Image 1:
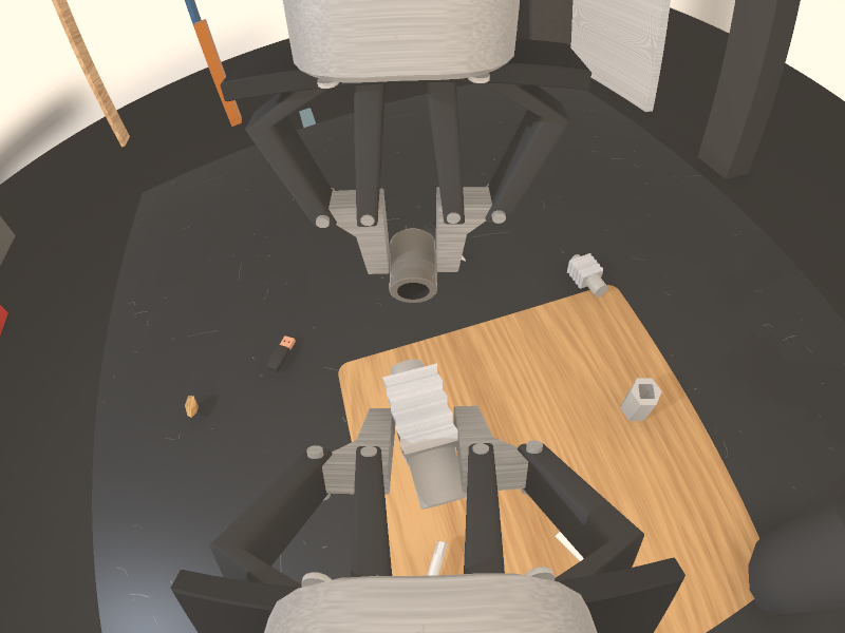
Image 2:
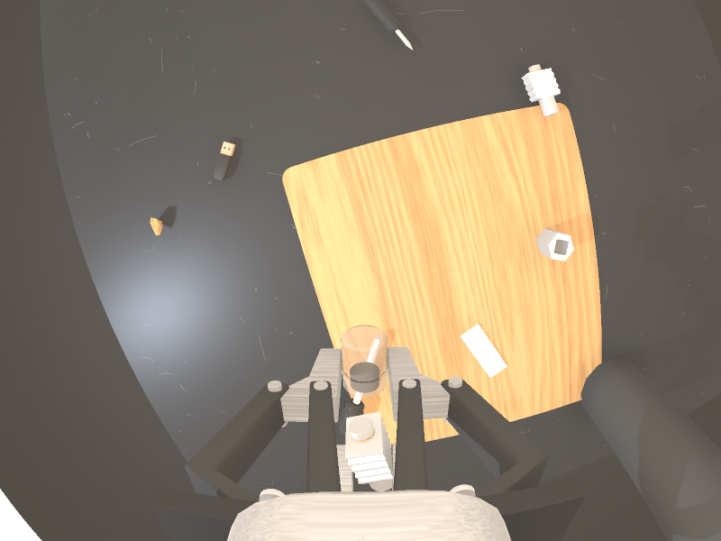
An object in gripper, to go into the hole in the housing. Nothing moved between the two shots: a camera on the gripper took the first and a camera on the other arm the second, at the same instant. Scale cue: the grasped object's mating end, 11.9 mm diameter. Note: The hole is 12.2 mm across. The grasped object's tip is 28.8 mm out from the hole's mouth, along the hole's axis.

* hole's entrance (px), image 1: (413, 291)
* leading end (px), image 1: (406, 366)
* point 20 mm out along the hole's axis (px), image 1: (414, 340)
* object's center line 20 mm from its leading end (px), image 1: (421, 420)
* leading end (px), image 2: (359, 425)
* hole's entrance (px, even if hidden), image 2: (365, 383)
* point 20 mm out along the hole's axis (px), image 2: (365, 416)
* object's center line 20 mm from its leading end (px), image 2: (370, 450)
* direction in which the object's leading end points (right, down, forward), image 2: [-0.26, -0.89, -0.38]
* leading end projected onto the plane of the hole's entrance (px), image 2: (358, 379)
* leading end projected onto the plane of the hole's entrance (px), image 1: (406, 295)

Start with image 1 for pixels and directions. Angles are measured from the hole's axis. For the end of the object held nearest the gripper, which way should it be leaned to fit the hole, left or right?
left

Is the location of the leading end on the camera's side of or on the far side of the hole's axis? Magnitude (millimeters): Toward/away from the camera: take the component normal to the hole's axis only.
2.9 mm to the far side

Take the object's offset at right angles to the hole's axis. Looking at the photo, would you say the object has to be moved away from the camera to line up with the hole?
No
